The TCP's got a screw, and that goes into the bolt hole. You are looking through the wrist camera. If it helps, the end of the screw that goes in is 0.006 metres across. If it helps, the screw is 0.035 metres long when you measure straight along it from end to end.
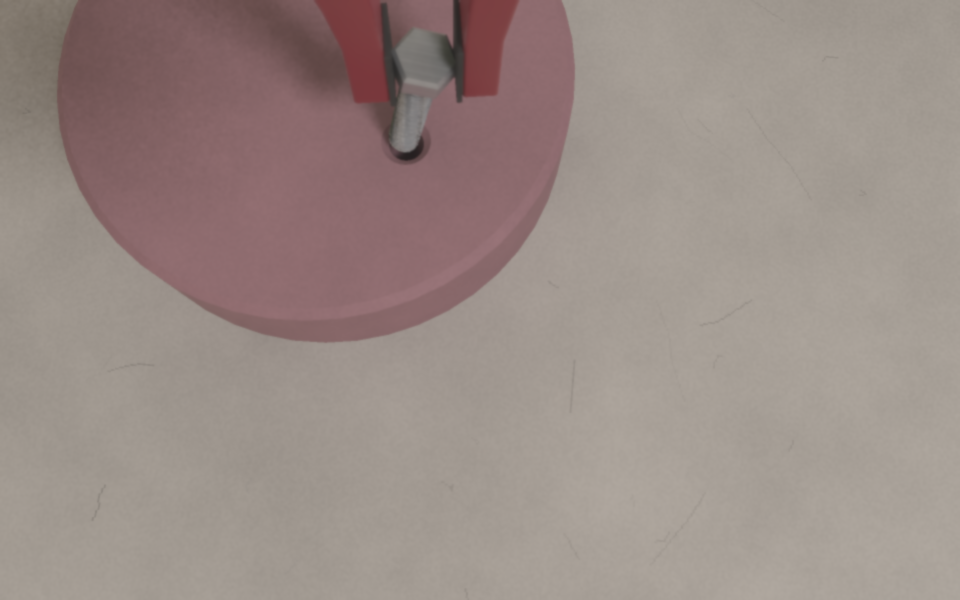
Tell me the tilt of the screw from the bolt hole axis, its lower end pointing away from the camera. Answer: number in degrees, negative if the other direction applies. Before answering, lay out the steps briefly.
Lower end at (403, 137)
30 mm back along its center line: (422, 70)
If it were straight, that would be at (388, 59)
The difference has a component of 14.8 px nearer to the camera
At about 5.74 px/mm, that's 14.8 / 5.74 = 2.6 mm
Its back end leans asin(2.6 / 30) = 5° that way, so its lower end points further from the camera
Answer: 5

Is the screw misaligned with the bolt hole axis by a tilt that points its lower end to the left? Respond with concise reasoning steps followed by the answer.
Lower end at (403, 137)
30 mm back along its center line: (422, 70)
If it were straight, that would be at (388, 59)
The difference has a component of 31.3 px to the right
At about 6.3 px/mm, that's 31.3 / 6.3 = 5.0 mm
Its back end leans asin(5.0 / 30) = 10° that way, so its lower end points to the left
Answer: yes

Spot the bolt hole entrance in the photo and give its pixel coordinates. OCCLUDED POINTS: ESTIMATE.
(406, 141)

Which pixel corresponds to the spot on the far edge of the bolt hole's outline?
(402, 125)

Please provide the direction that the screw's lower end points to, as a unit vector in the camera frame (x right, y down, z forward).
[-0.18, 0.17, 0.97]

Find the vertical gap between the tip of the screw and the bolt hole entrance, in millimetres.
1.6 mm

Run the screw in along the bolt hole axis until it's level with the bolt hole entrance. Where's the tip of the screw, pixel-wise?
(404, 141)

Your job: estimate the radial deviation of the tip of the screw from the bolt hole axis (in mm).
0.3 mm
